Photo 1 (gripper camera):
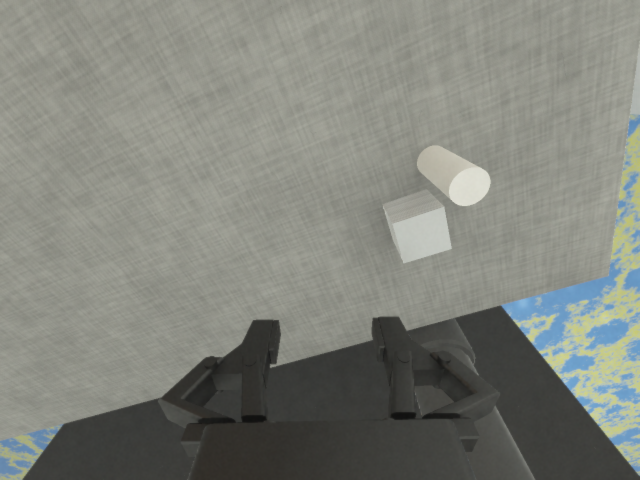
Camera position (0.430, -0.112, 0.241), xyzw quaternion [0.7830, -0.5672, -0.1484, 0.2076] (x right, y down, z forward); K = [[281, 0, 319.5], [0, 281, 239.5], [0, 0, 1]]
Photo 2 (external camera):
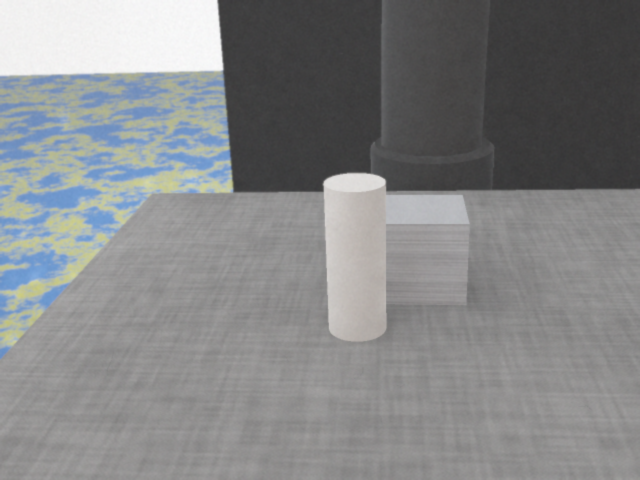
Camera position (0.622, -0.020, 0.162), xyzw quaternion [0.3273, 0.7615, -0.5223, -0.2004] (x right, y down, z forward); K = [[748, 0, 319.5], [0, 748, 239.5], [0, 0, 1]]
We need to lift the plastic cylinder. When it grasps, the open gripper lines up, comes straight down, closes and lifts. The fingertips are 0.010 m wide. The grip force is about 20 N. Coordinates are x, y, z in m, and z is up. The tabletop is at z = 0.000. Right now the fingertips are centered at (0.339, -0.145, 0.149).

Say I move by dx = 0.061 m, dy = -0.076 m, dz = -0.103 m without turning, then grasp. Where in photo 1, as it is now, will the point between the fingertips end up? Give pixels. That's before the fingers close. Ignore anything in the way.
(449, 182)

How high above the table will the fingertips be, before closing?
0.046 m

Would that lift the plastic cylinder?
Yes.

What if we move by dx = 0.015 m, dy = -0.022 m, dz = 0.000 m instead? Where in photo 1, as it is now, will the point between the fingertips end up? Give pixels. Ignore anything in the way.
(382, 312)

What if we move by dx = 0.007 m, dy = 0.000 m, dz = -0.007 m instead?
(330, 305)

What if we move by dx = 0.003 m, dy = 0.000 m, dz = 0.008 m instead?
(328, 333)

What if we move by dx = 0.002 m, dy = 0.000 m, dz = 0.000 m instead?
(328, 322)

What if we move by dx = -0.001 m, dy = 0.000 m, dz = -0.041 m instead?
(323, 274)

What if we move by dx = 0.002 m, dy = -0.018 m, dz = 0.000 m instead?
(364, 331)

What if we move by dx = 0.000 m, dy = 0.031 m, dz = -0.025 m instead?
(269, 275)

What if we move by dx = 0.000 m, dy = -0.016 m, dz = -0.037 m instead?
(349, 283)
